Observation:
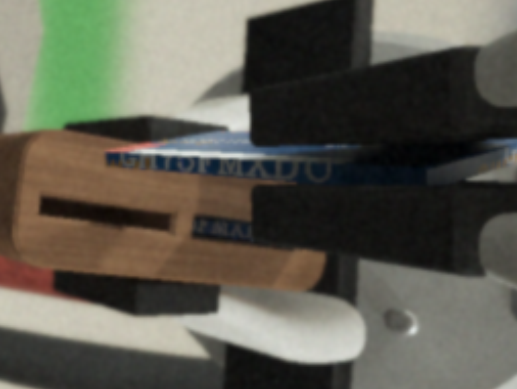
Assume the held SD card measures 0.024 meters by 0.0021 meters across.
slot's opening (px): (110,214)
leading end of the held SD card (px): (164,147)
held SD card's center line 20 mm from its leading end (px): (331,154)
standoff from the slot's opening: 5.3 mm
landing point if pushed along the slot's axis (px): (135,148)
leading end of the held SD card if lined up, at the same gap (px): (139,217)

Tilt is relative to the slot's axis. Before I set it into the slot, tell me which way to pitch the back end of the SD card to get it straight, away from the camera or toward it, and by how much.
Toward the camera by 6°

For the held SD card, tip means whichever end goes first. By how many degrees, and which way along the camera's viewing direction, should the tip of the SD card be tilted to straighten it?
6° away from the camera

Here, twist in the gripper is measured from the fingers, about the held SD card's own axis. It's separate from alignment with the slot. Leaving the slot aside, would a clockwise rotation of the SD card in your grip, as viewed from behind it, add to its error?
No

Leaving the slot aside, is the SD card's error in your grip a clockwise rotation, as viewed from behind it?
No

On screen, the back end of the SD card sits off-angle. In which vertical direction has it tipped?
Down

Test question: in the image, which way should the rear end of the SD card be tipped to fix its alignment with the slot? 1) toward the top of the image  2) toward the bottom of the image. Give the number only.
1

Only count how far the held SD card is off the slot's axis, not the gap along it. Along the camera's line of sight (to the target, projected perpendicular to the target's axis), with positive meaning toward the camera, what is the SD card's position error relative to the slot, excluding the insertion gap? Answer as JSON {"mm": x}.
{"mm": -4.3}

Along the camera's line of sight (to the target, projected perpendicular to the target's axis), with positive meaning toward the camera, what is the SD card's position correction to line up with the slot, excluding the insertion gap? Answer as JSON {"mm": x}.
{"mm": 4.3}

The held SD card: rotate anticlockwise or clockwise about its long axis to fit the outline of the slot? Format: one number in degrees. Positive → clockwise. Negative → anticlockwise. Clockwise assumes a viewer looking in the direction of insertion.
16
